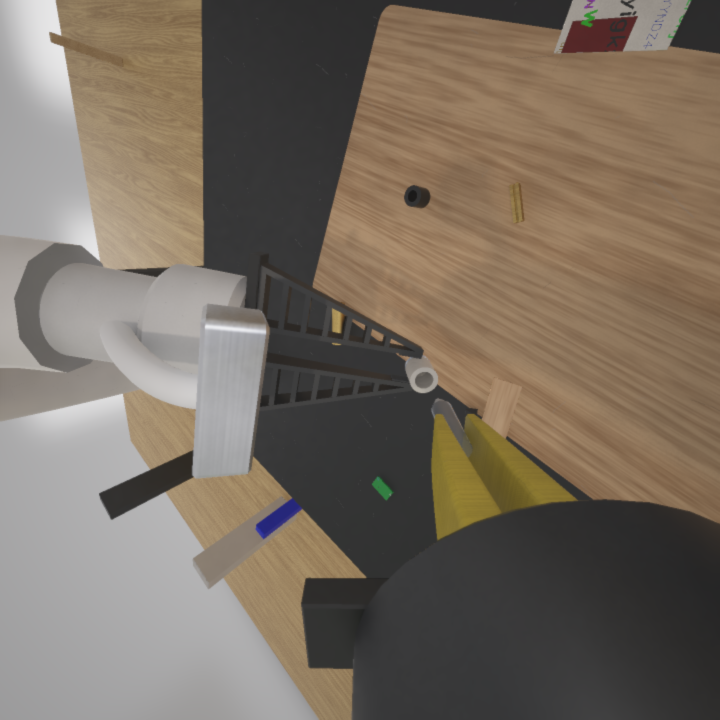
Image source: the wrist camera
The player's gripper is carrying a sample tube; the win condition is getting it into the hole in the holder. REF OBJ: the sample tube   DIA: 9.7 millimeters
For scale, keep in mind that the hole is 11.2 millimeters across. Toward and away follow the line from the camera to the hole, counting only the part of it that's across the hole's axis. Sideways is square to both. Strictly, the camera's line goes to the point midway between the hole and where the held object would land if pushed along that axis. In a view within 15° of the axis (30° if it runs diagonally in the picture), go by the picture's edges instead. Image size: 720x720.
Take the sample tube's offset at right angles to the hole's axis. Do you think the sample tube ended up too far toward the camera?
Yes
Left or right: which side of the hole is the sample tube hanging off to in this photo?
right
